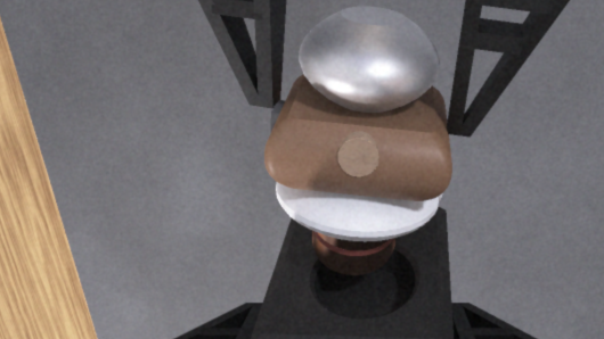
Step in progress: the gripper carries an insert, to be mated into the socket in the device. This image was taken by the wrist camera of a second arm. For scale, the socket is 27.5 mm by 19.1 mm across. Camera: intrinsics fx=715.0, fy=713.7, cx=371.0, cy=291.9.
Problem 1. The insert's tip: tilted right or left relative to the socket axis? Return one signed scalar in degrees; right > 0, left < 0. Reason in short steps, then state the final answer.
Tip at [353, 243]
30 mm back along its center line: [366, 94]
If it were straight, that would be at [349, 93]
The difference has a component of 16.7 px right
At about 5.73 px/mm, that's 16.7 / 5.73 = 2.9 mm
Its rear end leans asin(2.9 / 30) = 6° that way, so its tip points left
So: -6
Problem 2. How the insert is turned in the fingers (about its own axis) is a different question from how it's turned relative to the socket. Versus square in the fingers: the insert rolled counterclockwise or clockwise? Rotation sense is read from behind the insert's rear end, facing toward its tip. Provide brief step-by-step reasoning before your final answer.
Across its tip, its midline runs from [314, 239] to [392, 247]
Square in the fingers, that would run from [315, 237] to [391, 249]
So it's rolled about 7° counterclockwise
So: Counterclockwise
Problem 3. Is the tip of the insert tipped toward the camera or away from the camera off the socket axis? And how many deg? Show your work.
Tip at [353, 243]
30 mm back along its center line: [366, 94]
If it were straight, that would be at [349, 93]
The difference has a component of 0.6 px toward the camera
At about 1.8 px/mm, that's 0.6 / 1.8 = 0.3 mm
Its rear end leans asin(0.3 / 30) = 1° that way, so its tip points away from the camera
So: Away, 1°
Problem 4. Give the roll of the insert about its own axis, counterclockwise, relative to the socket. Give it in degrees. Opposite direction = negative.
1
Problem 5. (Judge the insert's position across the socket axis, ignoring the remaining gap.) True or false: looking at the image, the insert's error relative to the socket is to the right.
False
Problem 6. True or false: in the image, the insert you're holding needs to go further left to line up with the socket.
False
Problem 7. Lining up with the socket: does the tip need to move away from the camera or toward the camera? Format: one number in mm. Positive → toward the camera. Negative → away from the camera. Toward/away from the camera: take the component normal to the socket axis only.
8.3
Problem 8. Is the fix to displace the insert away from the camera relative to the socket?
No
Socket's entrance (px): [365, 274]
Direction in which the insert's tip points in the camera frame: [-0.09, 0.83, 0.55]
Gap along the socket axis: 2.2 mm
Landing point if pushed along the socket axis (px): [353, 253]
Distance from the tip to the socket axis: 8.5 mm
